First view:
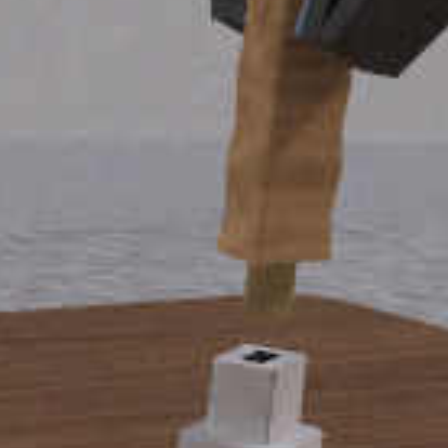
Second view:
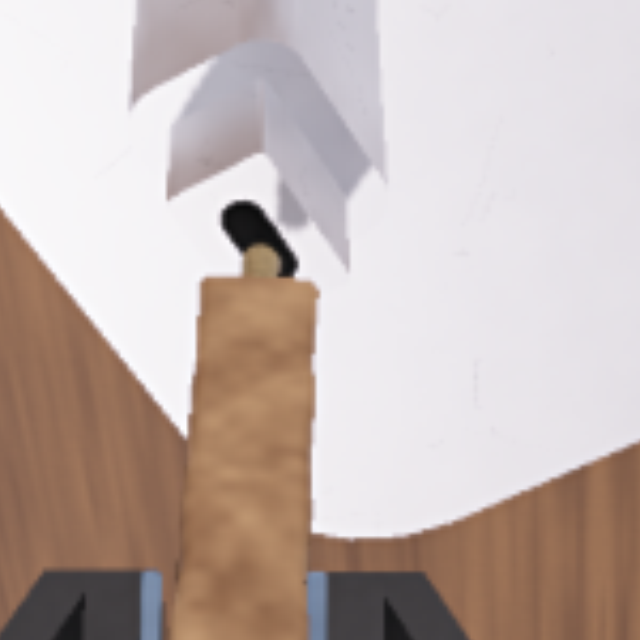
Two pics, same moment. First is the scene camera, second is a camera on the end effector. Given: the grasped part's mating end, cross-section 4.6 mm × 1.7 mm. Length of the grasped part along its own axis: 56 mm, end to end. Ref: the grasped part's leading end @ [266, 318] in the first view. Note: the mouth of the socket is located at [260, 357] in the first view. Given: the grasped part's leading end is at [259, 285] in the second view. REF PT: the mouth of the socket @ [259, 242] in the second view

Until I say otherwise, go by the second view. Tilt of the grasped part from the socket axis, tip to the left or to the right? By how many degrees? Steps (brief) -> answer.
Tip at [259, 285]
20 mm back along its center line: [242, 576]
If it were straight, that would be at [258, 585]
The difference has a component of 16.1 px to the left
At about 24.75 px/mm, that's 16.1 / 24.75 = 0.7 mm
Its tail end leans asin(0.7 / 20) = 2° that way, so its tip points to the right
Final answer: 2 degrees right

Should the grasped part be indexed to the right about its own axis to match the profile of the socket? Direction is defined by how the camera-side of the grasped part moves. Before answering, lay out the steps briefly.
Across its tip, its midline runs from [240, 284] to [277, 286]
Matched to the socket, that would run from [243, 293] to [274, 277]
So it's rolled about 34° to the right
Final answer: no

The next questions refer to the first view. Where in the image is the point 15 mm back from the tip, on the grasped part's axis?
[287, 135]

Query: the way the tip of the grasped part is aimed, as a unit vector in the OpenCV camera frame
[-0.11, 0.97, 0.21]

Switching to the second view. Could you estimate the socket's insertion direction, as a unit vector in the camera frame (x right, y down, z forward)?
[0.02, -0.74, 0.68]

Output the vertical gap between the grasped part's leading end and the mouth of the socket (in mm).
3.2

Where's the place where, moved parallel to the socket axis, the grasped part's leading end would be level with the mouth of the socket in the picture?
[259, 244]

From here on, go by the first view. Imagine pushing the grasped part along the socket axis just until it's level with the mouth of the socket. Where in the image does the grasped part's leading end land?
[261, 356]
